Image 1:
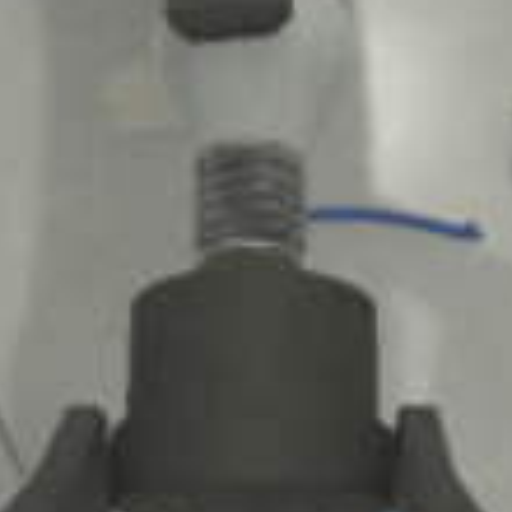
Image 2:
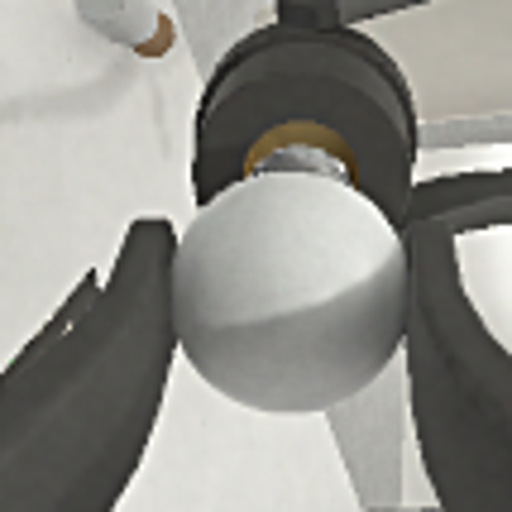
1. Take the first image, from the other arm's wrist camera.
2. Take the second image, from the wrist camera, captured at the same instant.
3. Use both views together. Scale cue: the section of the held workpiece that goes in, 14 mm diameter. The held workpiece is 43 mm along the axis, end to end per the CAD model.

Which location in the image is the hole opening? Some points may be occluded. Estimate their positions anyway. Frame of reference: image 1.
(254, 309)
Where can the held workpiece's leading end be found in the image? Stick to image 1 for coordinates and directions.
(249, 269)
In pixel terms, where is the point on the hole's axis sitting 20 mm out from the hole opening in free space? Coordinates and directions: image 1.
(256, 156)
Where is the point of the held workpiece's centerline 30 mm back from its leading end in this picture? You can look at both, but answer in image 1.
(253, 52)
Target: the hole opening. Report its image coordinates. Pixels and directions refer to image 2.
(301, 177)
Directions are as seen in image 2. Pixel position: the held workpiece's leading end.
(299, 194)
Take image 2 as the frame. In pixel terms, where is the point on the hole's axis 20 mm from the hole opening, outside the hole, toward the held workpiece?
(295, 235)
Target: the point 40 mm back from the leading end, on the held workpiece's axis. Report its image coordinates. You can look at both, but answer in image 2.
(284, 336)
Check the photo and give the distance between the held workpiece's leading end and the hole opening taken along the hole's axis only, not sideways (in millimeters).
5.1 mm
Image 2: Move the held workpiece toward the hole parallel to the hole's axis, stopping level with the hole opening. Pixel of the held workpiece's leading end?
(301, 181)
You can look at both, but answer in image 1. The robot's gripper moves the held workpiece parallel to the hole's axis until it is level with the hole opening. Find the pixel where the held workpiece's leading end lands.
(249, 309)
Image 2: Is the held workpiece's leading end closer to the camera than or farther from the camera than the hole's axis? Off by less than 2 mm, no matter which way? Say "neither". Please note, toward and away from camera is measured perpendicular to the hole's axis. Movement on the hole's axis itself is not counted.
neither
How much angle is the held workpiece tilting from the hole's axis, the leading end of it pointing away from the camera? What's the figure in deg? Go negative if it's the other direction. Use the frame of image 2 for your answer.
0.0
